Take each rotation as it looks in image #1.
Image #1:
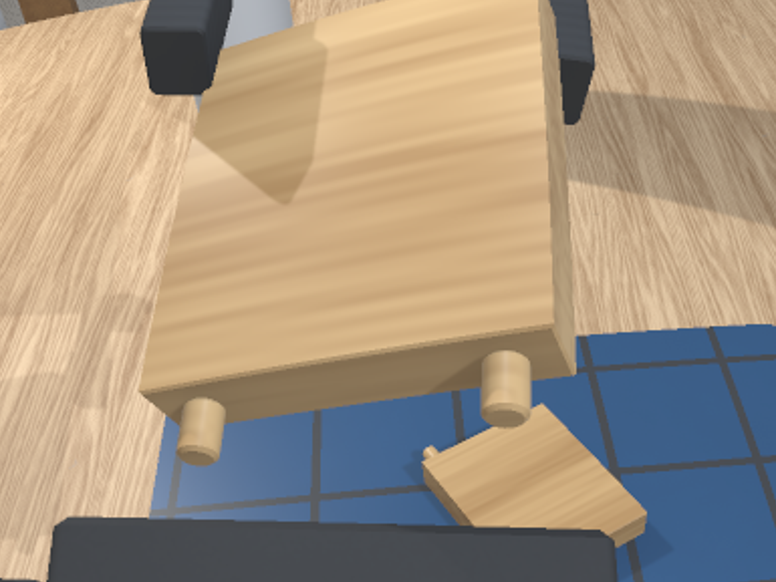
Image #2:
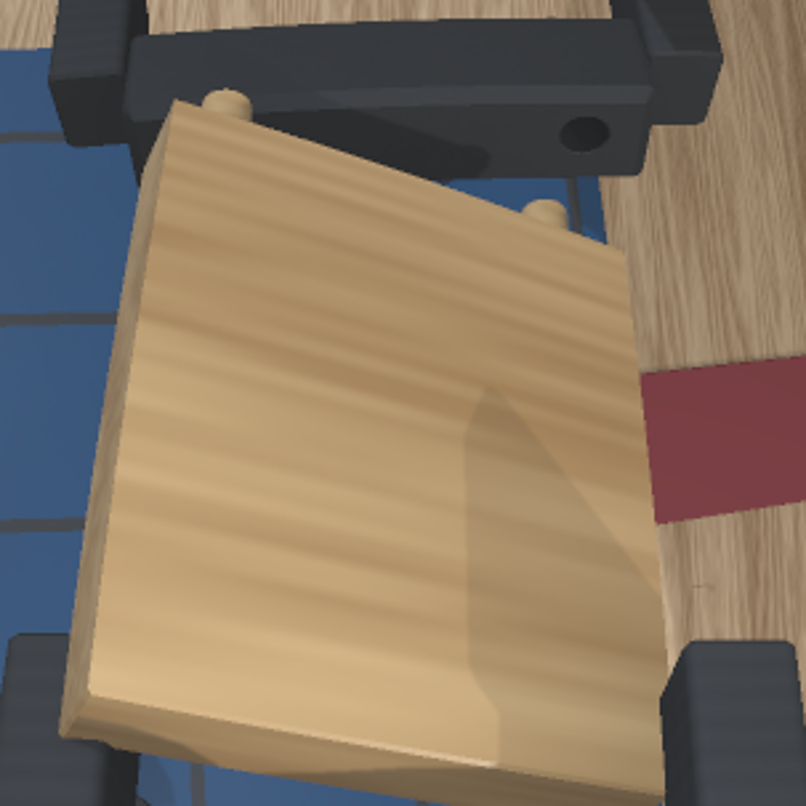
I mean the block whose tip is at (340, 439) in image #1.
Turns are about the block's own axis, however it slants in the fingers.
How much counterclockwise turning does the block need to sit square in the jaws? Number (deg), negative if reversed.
-25

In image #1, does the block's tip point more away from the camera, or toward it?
Toward

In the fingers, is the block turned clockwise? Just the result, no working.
No
